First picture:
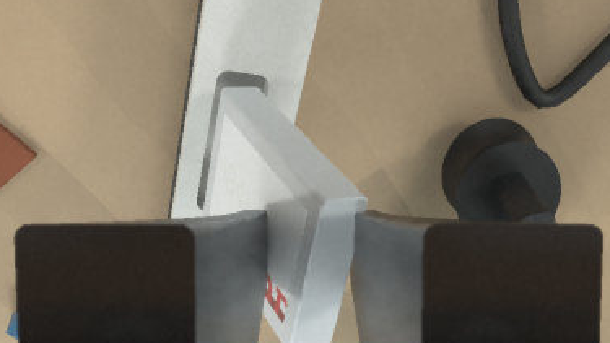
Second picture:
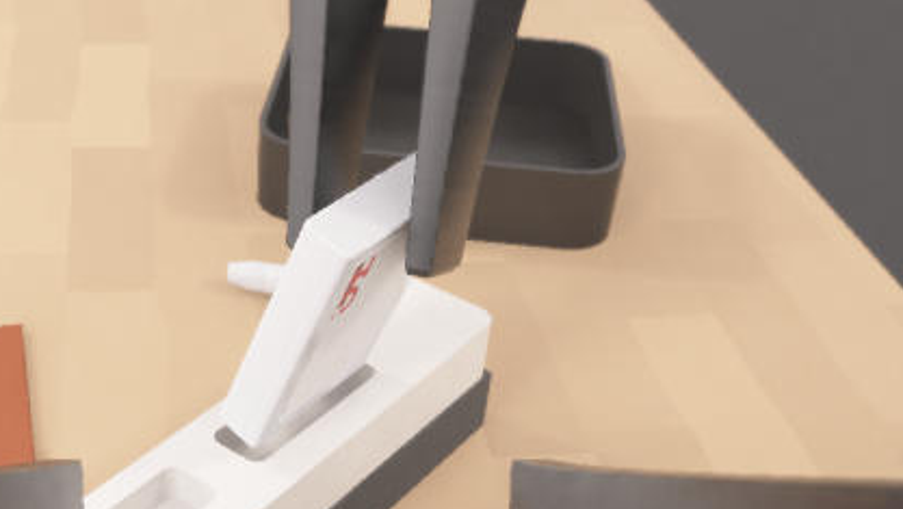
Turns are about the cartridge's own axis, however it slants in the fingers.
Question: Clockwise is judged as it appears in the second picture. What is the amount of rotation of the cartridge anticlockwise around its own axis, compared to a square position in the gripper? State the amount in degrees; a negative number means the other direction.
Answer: -12
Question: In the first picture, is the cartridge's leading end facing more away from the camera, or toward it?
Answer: Away
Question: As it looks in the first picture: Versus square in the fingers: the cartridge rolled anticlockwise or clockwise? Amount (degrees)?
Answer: Clockwise, 12°
